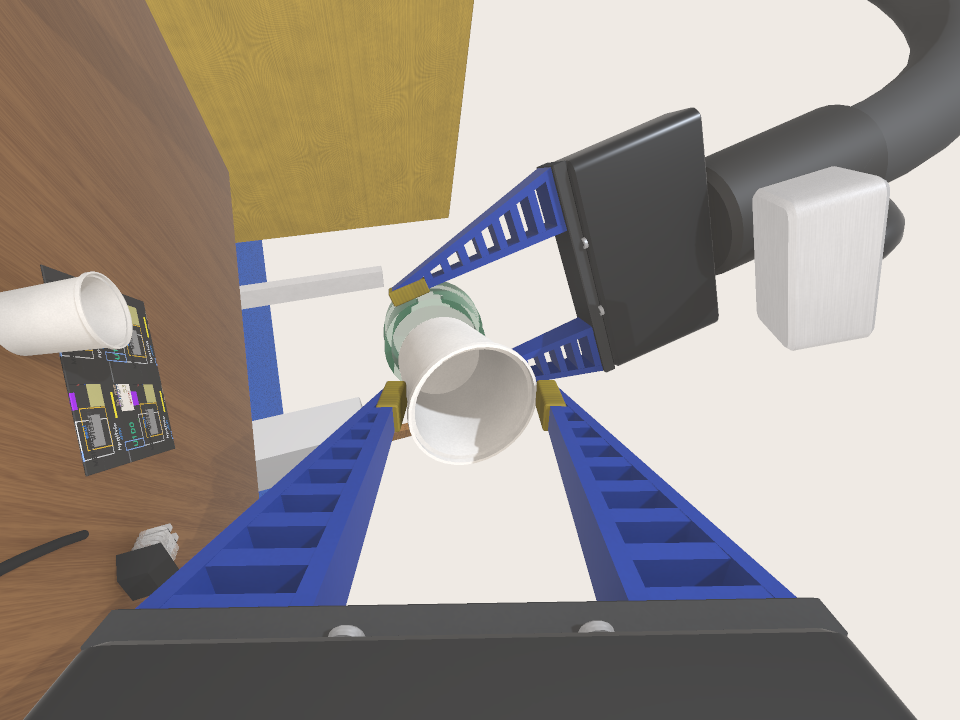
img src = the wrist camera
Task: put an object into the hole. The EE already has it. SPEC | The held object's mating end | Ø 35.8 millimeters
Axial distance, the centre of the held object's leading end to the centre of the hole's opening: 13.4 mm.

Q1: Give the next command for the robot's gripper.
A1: Tilt the object's back end 12 degrees left, pivoting on its leading end. Then push it straight in.
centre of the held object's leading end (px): (440, 357)
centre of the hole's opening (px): (436, 348)
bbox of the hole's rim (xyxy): [391, 305, 479, 387]
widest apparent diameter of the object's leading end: 85 px
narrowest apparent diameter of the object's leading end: 74 px
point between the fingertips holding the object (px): (471, 392)
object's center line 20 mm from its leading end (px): (455, 378)
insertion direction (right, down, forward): [-0.16, -0.41, 0.90]
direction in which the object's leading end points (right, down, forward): [-0.36, -0.39, 0.85]
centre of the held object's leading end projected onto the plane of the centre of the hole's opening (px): (438, 345)
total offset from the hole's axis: 1.6 mm
